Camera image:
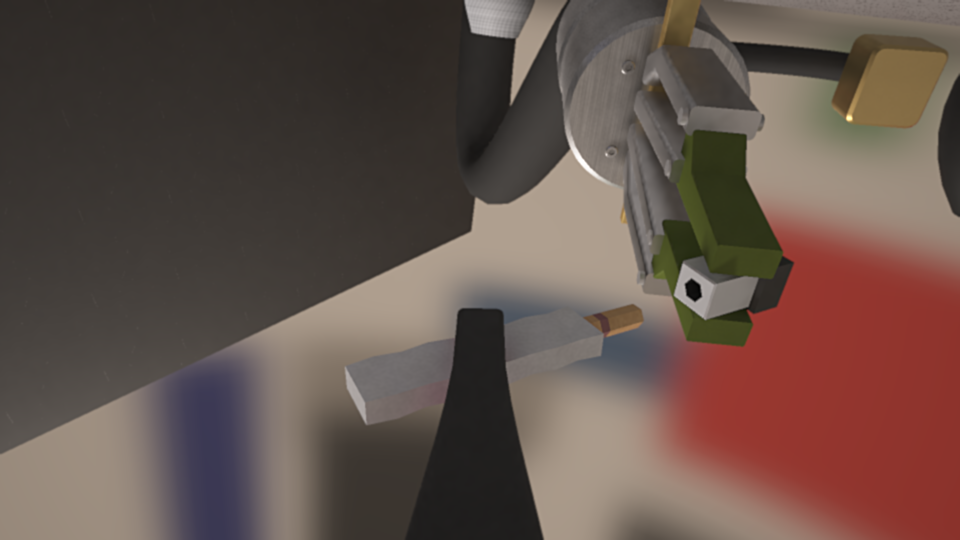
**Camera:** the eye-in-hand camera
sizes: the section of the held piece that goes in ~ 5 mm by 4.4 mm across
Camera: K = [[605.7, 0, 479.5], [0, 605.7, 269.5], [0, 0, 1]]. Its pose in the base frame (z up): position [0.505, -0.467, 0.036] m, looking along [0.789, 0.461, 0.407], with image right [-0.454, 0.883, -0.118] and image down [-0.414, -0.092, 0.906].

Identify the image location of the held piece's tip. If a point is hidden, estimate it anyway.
[636, 315]

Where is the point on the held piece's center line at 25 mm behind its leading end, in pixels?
[533, 344]

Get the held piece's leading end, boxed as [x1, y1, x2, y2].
[628, 304, 644, 326]

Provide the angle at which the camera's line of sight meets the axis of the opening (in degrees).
47

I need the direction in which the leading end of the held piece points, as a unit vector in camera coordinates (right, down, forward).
[0.89, -0.19, 0.42]

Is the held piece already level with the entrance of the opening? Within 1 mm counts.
No

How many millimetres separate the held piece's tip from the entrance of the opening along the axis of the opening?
22.9 mm

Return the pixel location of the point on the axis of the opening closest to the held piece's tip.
[614, 311]

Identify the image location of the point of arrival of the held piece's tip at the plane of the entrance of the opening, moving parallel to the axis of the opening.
[717, 292]

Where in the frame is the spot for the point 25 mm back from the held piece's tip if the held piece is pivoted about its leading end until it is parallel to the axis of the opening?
[532, 344]

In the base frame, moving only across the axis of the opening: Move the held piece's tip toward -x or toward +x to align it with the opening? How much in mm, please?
6.5 mm +x

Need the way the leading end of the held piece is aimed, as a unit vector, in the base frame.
[0.01, 0.99, -0.10]

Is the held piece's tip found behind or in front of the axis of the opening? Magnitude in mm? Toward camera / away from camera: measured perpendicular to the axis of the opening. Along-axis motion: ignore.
6.8 mm in front

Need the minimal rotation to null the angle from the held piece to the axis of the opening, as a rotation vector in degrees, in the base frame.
[0, 0, 1]

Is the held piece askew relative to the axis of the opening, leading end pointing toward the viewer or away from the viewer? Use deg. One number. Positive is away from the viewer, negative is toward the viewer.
+1

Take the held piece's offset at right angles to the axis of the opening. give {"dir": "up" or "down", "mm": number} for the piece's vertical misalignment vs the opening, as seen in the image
{"dir": "down", "mm": 1.9}

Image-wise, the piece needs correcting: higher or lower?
Higher

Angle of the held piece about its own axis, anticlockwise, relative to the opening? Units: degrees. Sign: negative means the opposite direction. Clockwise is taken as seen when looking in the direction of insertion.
+6

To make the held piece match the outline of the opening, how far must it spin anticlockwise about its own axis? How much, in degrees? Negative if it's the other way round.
-6
